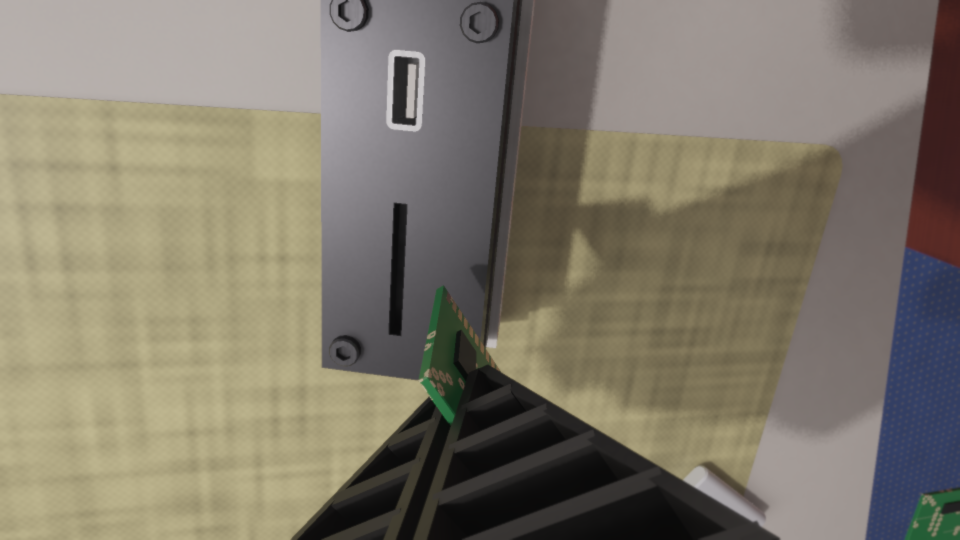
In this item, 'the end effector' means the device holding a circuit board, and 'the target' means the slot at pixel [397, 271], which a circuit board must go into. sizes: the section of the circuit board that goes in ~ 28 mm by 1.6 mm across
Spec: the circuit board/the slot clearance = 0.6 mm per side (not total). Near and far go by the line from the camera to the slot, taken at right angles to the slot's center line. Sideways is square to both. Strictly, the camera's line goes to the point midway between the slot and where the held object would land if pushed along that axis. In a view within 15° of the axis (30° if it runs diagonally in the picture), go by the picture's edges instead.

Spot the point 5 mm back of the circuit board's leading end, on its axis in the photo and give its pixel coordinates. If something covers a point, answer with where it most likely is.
(478, 357)
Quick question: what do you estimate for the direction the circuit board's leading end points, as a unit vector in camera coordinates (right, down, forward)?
[0.02, -0.35, 0.93]
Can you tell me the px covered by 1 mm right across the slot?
4.9
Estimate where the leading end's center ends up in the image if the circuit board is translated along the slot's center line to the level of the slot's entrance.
(483, 321)
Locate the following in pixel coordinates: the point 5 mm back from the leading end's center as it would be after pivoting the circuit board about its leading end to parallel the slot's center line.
(475, 356)
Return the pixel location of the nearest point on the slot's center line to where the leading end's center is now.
(385, 290)
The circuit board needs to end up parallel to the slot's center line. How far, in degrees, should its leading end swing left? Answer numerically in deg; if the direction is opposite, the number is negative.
-5
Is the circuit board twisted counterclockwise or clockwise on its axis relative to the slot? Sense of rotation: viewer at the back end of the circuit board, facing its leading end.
counterclockwise
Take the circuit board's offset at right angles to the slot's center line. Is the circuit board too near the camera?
No
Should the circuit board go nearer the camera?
Yes
